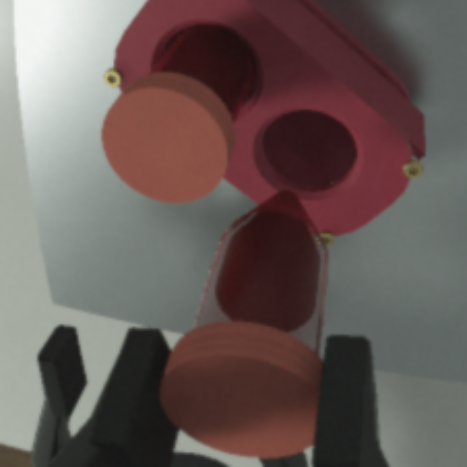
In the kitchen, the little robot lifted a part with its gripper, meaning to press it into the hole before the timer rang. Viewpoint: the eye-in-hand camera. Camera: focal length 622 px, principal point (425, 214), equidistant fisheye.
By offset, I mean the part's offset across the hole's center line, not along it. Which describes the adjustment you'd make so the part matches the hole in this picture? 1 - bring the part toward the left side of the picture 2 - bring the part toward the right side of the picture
2

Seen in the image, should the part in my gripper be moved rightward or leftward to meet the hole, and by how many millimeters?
Rightward, 2.9 mm

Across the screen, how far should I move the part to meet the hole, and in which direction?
2.9 mm to the right

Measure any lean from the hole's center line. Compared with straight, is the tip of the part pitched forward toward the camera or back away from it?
The tip is pitched back away from the camera.

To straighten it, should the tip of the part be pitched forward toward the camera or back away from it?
The tip should be pitched forward toward the camera.

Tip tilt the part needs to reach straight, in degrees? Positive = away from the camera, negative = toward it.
-4°

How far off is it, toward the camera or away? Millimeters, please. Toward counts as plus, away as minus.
+1.3 mm
